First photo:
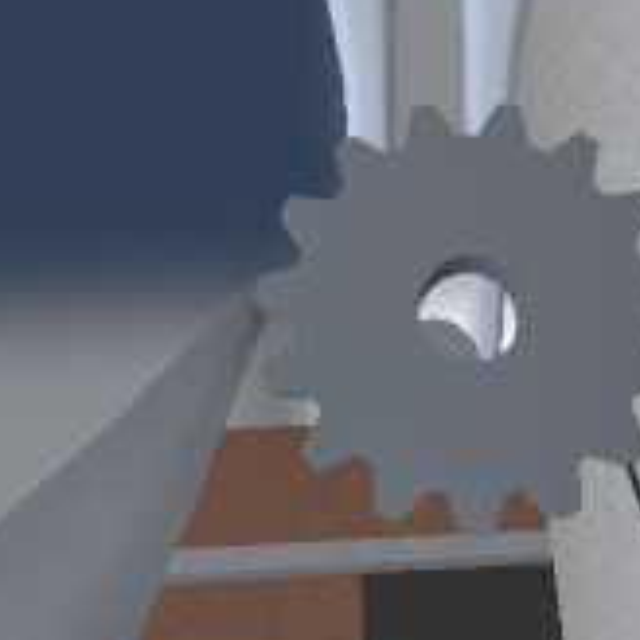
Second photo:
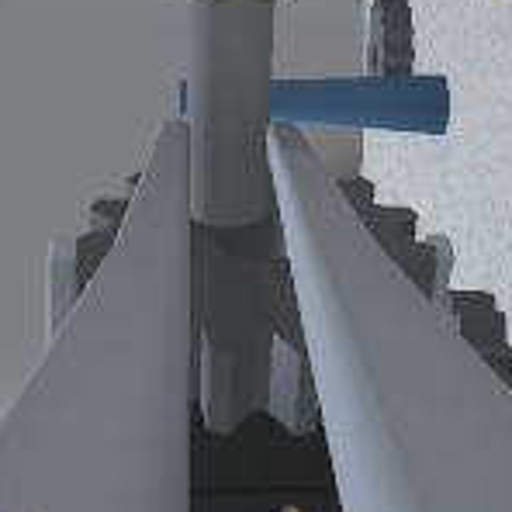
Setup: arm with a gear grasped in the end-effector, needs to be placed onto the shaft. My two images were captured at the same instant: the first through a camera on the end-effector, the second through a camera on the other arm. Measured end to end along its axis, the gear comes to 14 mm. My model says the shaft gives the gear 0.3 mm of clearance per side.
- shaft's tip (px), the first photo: [434, 364]
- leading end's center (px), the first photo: [467, 321]
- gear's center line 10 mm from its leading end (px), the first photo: [470, 312]
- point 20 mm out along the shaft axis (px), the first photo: [437, 339]
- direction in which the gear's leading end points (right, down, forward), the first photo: [0.00, 0.25, 0.97]
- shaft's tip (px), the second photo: [225, 207]
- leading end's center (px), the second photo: [256, 236]
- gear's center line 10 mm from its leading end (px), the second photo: [253, 286]
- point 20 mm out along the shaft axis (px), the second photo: [222, 309]
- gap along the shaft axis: 2.1 mm
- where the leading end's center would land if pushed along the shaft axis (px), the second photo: [256, 224]
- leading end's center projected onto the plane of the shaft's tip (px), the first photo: [466, 324]

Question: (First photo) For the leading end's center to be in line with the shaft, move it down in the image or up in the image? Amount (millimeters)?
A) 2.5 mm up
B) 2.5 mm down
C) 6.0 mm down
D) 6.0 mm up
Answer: C

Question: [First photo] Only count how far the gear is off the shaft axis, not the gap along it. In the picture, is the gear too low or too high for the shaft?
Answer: It's too high in the picture.

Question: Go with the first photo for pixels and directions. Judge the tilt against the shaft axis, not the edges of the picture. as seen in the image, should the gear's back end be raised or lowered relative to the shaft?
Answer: it should be raised.

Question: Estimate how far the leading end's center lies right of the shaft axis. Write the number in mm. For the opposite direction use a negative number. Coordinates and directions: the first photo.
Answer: 5.0

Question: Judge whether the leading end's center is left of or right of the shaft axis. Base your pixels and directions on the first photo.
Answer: right
